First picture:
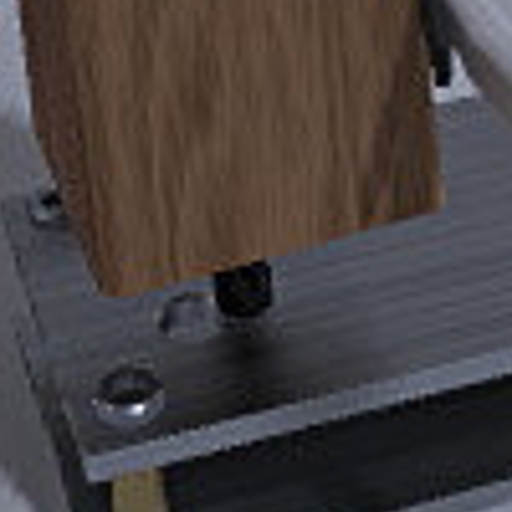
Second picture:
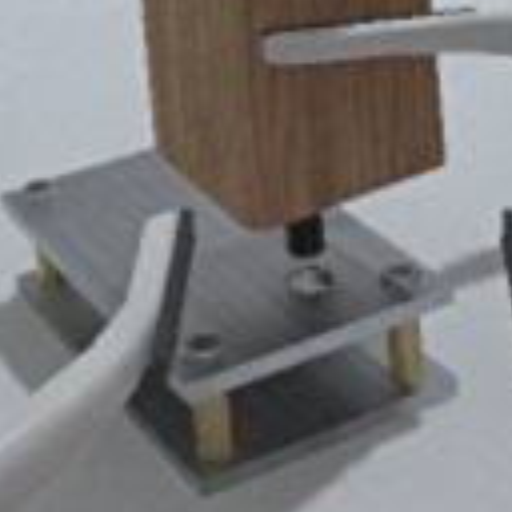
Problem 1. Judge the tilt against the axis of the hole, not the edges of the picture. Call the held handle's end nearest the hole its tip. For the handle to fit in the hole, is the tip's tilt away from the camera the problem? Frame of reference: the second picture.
Yes
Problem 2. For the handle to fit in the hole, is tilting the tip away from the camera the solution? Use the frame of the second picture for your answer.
No
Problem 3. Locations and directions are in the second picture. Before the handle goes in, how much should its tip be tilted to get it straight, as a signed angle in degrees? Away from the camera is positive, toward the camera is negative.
-3°
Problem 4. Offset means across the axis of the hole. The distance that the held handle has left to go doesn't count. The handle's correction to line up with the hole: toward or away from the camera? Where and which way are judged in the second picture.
Toward
